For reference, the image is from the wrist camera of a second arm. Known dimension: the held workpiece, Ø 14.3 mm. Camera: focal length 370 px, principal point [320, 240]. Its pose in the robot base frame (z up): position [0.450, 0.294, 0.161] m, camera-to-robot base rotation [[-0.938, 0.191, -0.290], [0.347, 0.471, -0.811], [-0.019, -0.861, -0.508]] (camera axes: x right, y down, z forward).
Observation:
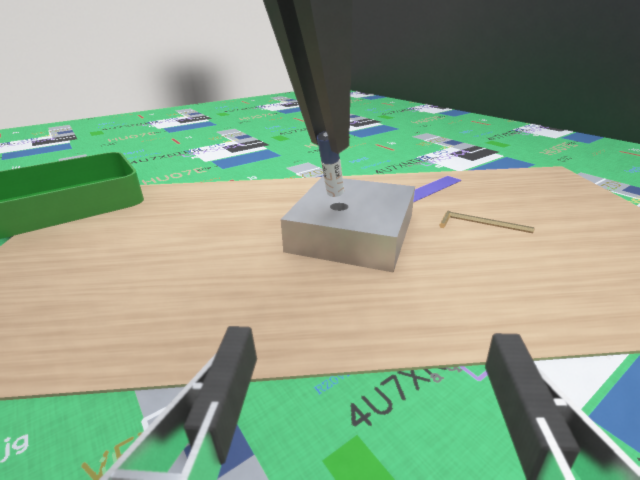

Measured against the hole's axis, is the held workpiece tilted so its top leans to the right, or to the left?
Left
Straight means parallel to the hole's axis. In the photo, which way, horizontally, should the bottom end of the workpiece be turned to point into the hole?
Left
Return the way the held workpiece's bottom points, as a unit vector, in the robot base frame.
[-0.21, -0.18, -0.96]
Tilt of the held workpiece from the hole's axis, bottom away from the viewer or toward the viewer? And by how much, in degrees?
15° away
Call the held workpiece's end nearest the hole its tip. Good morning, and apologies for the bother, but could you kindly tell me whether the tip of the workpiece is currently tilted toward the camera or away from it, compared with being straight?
Away
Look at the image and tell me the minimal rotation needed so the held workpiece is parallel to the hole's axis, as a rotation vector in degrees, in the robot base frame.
[11, -12, 0]
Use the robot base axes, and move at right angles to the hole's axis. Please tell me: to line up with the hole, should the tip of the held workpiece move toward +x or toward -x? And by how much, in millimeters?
3 mm -x
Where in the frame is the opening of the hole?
[339, 206]
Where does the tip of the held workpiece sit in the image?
[335, 191]
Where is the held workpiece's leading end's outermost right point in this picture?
[344, 190]
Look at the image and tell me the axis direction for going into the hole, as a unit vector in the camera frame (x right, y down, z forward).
[0.02, 0.86, 0.51]
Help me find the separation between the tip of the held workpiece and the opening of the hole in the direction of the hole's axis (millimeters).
14
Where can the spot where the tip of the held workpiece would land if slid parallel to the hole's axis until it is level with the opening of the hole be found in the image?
[335, 206]
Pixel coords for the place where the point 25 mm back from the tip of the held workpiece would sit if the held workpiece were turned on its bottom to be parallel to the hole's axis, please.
[335, 161]
